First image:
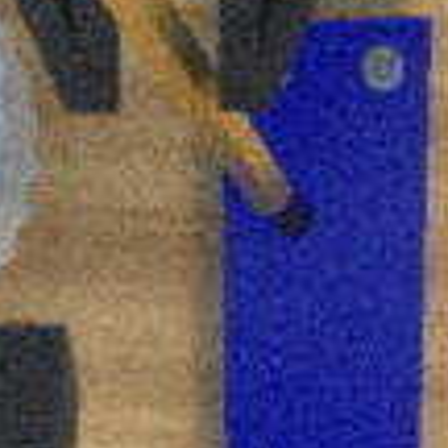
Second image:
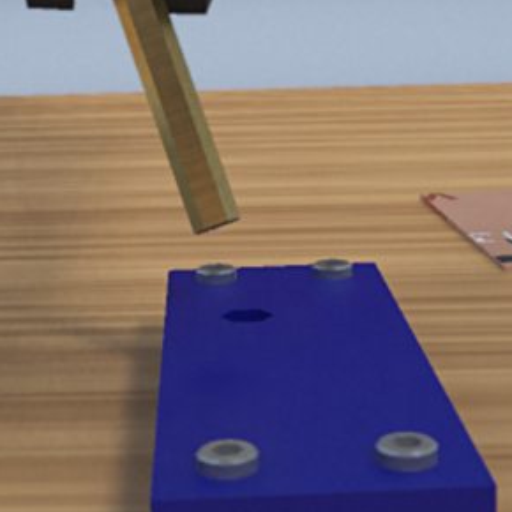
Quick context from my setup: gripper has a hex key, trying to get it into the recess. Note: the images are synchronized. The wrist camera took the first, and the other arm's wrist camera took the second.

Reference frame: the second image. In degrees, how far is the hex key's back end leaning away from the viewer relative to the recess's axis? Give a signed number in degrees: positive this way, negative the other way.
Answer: +13

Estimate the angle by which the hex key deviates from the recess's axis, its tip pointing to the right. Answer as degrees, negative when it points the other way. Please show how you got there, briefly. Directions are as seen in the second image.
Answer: Tip at (218, 227)
20 mm back along its center line: (153, 43)
If it were straight, that would be at (211, 30)
The difference has a component of 59.3 px to the left
At about 9.91 px/mm, that's 59.3 / 9.91 = 6.0 mm
Its back end leans asin(6.0 / 20) = 17° that way, so its tip points to the right
=> +17
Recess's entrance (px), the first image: (293, 216)
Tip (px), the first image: (271, 195)
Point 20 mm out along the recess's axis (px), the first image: (297, 177)
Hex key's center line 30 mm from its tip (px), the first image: (172, 50)
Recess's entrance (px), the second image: (247, 315)
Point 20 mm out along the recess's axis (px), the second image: (240, 121)
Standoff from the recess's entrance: 9.1 mm
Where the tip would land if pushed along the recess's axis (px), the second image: (221, 315)
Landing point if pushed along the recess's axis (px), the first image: (271, 211)

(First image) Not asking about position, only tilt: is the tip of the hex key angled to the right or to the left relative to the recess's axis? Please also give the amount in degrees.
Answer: Right, 17 degrees
